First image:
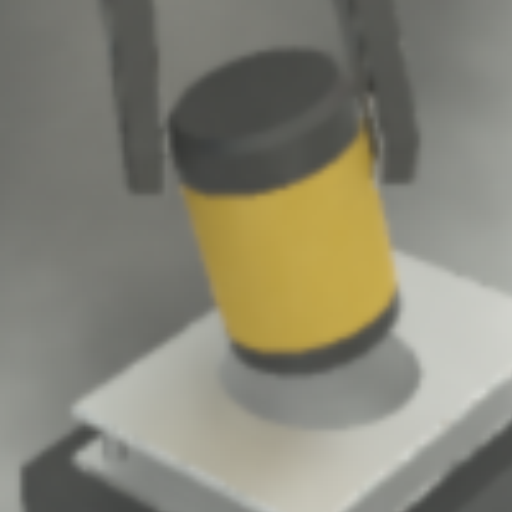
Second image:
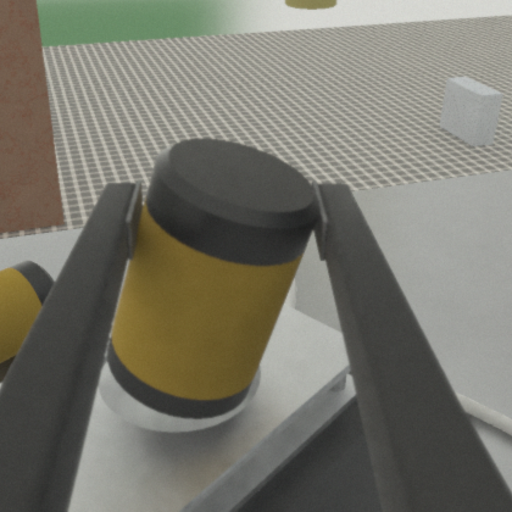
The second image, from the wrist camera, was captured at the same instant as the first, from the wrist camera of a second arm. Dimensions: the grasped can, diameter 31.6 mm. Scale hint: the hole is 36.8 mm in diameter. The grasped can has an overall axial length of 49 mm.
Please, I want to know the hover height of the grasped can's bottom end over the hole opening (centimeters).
0.51
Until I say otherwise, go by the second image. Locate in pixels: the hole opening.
[179, 371]
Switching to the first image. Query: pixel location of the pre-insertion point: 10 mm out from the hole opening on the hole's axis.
[322, 322]
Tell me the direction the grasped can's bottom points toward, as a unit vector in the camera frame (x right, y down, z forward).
[0.33, 0.69, 0.64]
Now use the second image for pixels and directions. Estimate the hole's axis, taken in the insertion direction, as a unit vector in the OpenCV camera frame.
[0.00, 0.88, 0.48]
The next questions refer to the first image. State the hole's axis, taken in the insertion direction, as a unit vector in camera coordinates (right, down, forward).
[0.06, 0.72, 0.69]
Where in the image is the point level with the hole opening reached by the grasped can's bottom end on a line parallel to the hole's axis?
[314, 351]
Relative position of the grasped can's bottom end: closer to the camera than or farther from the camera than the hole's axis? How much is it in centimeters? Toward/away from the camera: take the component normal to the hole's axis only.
0.53 cm farther
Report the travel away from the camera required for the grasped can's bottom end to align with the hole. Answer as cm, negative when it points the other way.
-0.53
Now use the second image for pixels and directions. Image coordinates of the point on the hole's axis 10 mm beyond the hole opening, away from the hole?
[178, 335]
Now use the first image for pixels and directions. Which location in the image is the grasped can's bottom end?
[316, 328]
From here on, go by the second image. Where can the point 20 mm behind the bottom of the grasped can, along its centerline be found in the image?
[201, 296]
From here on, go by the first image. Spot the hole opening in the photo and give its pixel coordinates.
[318, 368]
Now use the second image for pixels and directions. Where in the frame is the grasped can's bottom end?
[177, 369]
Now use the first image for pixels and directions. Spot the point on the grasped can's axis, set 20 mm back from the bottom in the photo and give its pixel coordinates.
[292, 237]
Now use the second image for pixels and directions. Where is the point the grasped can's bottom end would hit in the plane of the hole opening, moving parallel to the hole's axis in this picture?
[178, 387]
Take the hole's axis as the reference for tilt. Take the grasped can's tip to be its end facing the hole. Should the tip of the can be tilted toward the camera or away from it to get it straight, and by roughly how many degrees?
Toward the camera, 1.7°
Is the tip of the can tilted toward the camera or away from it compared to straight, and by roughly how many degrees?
Away from the camera, 1.7°
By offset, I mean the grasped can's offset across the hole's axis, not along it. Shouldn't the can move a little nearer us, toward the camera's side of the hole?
No
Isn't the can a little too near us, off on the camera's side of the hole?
Yes
